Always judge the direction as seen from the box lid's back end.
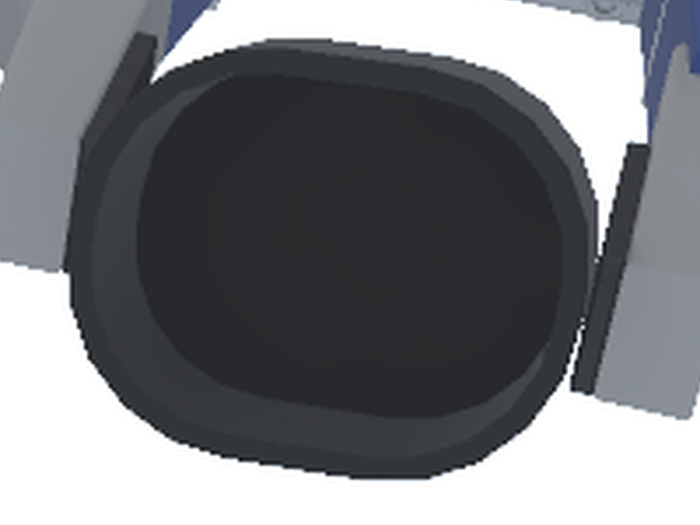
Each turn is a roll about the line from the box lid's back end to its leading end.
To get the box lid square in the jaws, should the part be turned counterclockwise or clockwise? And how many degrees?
Counterclockwise, 4.5°
